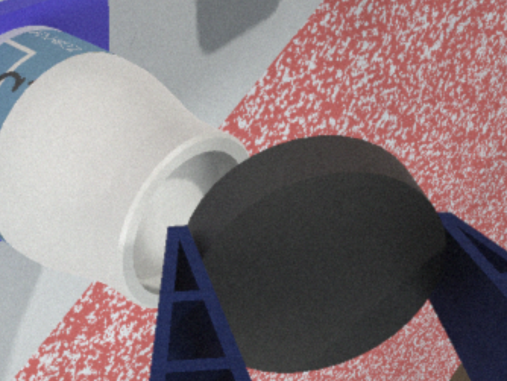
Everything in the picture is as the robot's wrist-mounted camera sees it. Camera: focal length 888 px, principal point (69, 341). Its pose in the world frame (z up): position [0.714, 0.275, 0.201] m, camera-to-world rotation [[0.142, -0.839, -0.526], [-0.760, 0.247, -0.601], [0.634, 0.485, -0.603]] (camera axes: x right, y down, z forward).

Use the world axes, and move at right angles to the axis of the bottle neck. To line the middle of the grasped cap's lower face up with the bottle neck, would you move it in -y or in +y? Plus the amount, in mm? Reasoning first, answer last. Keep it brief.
Move down in the image ≈ 8.3 mm, along [-0.89, 0.45, 0.00]
Move away from the camera ≈ 7.0 mm, along [-0.45, -0.89, 0.00]
y: 8.3 × 0.45 + 7.0 × -0.89 = -2.5 mm
=> -y, 2.5 mm
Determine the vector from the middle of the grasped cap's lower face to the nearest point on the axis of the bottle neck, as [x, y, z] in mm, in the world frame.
[-10.5, -2.5, 0.0]
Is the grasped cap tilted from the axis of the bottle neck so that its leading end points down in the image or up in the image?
up
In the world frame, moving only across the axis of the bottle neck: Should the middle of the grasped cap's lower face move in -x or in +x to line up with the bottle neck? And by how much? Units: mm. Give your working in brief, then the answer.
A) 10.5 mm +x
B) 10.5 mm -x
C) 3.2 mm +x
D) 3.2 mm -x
Move down in the image ≈ 8.3 mm, along [-0.89, 0.45, 0.00]
Move away from the camera ≈ 7.0 mm, along [-0.45, -0.89, 0.00]
x: 8.3 × -0.89 + 7.0 × -0.45 = -10.5 mm
=> B
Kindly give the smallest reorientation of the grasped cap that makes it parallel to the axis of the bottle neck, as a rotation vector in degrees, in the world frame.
[32, 10, 0]
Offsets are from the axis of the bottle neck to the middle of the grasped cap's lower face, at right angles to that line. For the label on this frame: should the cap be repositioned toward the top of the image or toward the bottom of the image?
Bottom
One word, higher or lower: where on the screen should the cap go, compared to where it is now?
lower
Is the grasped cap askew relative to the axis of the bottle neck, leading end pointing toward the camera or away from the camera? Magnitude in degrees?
away, 26°
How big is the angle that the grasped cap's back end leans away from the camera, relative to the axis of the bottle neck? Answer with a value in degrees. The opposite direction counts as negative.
-26
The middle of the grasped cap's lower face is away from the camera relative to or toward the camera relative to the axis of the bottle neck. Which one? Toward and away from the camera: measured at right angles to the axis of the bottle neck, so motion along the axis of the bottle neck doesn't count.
toward
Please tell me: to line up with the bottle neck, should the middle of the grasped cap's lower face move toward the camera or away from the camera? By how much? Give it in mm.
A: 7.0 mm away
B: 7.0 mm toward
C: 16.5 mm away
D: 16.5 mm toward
A
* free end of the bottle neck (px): (190, 225)
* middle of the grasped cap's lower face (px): (298, 242)
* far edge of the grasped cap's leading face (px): (363, 301)
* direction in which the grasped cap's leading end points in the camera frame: [-0.10, -0.67, 0.73]
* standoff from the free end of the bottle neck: 31.2 mm
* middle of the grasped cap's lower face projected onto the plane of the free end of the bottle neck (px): (193, 186)
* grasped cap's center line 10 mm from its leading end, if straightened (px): (337, 262)
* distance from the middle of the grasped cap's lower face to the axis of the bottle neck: 10.8 mm
